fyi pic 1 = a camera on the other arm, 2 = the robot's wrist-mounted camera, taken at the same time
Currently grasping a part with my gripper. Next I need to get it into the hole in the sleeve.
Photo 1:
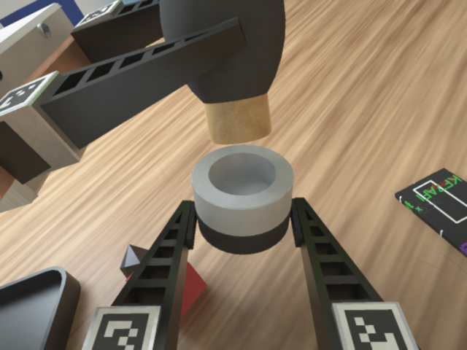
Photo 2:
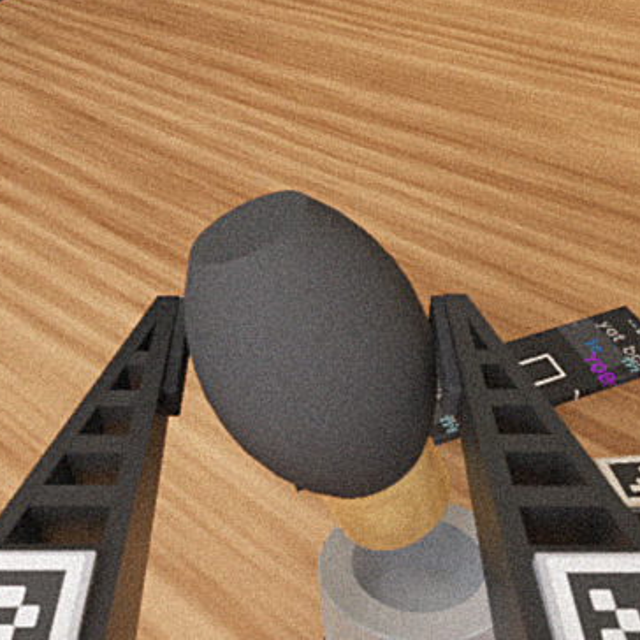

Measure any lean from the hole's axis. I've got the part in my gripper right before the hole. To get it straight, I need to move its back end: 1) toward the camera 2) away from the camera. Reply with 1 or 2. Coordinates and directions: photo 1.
1

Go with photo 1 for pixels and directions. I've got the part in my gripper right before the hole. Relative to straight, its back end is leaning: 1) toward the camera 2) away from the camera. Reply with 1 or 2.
2

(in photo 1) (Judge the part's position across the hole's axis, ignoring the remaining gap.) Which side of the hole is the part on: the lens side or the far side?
the far side

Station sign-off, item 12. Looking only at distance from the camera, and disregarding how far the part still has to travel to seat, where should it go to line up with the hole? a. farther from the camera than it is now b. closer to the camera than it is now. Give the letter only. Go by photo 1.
b

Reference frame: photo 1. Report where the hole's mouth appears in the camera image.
(242, 172)

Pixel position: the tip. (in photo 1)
(241, 136)

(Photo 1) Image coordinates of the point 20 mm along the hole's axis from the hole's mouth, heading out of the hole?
(240, 122)

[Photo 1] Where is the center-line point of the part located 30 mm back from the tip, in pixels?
(226, 40)

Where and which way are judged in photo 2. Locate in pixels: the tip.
(395, 501)

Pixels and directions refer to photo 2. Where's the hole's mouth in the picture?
(417, 561)

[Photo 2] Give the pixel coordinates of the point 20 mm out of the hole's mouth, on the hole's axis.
(413, 465)

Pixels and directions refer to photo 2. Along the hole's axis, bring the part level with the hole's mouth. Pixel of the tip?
(398, 561)

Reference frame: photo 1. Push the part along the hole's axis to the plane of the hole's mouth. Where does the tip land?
(242, 166)
